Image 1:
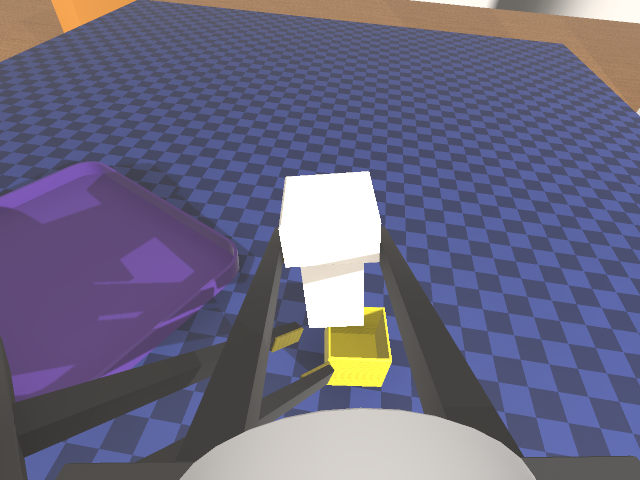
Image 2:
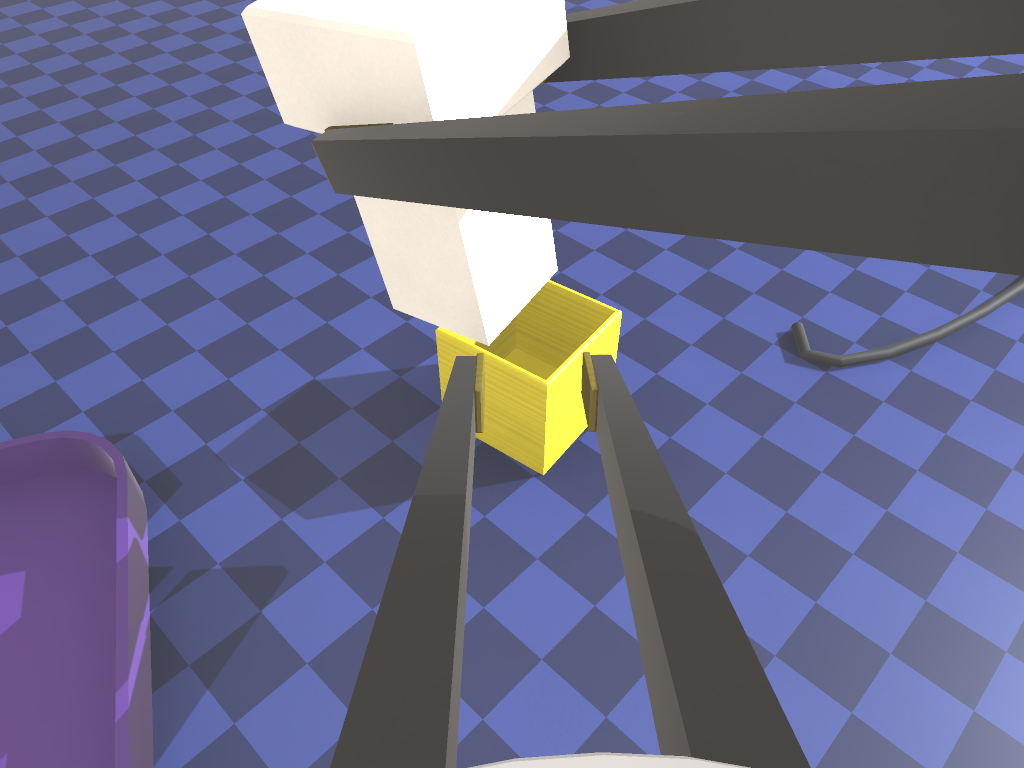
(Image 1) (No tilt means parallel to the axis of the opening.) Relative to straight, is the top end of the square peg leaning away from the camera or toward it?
It leans 4 degrees away from the camera.
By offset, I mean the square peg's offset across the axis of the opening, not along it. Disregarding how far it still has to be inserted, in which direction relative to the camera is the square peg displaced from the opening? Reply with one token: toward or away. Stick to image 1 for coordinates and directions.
away
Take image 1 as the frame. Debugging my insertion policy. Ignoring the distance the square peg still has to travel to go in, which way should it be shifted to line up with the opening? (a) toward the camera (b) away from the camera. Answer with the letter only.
a
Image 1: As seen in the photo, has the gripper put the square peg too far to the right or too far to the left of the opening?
It has put it too far to the left.
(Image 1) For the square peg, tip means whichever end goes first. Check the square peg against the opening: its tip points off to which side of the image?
Right
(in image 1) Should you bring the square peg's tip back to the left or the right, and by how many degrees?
The left, 8°
